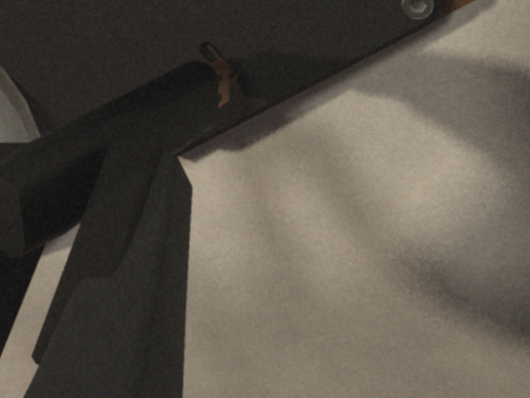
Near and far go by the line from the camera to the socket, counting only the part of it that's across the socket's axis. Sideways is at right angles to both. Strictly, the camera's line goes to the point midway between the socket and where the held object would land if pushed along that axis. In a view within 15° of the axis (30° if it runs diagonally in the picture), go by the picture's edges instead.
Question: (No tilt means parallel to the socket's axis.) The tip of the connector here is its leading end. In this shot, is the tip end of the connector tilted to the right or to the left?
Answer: It's tilted to the right.

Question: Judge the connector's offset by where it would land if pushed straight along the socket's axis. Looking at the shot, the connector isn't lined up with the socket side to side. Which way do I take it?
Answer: Left

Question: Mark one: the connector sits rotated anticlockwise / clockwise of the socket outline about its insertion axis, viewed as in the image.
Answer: clockwise

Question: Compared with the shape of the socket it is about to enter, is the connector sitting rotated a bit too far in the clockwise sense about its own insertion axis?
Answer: Yes

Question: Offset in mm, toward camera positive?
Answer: -1.2 mm

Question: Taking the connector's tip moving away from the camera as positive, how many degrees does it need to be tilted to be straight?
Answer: -7°

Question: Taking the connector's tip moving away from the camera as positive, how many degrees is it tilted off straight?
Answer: 7°

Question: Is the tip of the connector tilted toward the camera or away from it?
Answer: away
